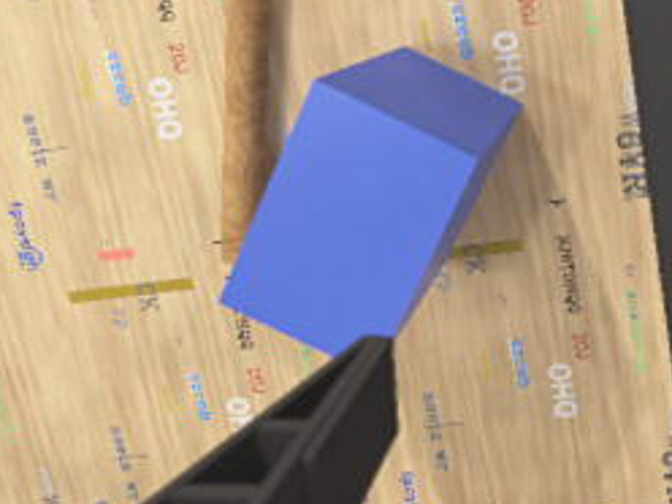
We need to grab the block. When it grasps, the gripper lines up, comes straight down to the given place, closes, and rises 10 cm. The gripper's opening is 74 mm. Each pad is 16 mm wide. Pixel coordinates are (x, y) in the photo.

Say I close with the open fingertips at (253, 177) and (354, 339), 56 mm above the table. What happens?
It slips out as the fingers close.
